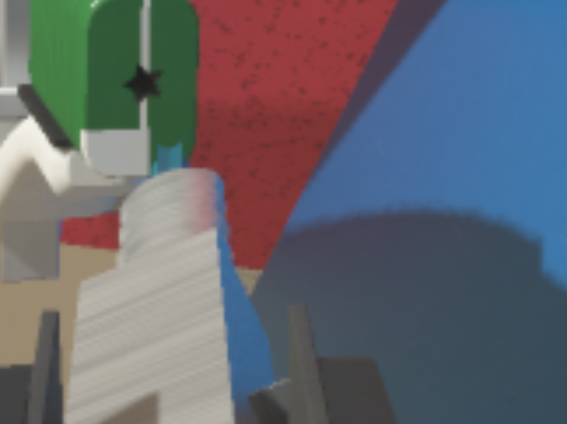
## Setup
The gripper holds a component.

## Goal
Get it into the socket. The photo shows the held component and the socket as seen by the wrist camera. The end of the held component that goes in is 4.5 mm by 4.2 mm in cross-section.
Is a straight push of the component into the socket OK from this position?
No. Tilt the component's tail end 14.4 deg to the right and 4.4 deg toward the top of the picture, pivoting on its tip. Twist it 25.8 deg clockwise, as seen from its tail end. Shift the component 5 mm toward the top of the picture. Then guide it straight in.
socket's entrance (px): [144, 84]
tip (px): [170, 158]
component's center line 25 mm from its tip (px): [173, 254]
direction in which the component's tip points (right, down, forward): [-0.01, -0.25, 0.97]
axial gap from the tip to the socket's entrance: 14 mm
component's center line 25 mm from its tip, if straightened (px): [237, 232]
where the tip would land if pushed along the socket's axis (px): [141, 125]
